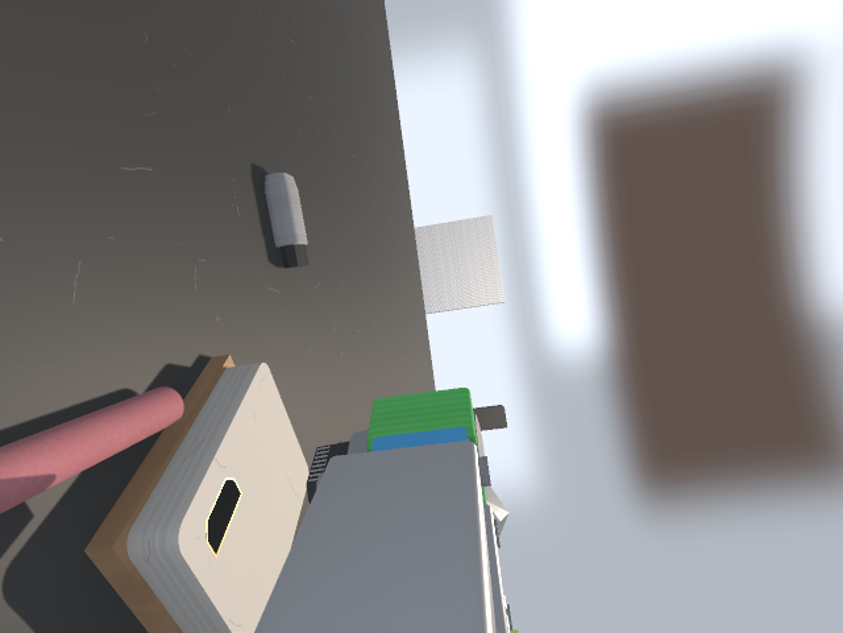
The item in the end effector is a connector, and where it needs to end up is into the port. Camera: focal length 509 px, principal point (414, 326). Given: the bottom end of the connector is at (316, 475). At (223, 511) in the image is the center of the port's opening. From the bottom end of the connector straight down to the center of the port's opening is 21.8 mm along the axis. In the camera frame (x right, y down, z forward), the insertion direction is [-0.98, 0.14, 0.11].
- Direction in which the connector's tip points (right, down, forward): [-0.96, 0.22, 0.17]
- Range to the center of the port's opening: 13.9 cm
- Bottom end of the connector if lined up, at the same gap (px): (309, 502)
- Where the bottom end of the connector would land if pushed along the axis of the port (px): (234, 485)
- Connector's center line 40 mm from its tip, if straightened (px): (475, 457)
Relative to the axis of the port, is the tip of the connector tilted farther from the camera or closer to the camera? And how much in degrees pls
Farther, 5°
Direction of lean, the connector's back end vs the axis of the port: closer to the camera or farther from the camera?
Closer
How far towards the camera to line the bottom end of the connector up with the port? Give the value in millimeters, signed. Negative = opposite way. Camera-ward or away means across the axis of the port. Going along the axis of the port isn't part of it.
6.0
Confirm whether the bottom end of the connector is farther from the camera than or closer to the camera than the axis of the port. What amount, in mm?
Farther, 6.0 mm
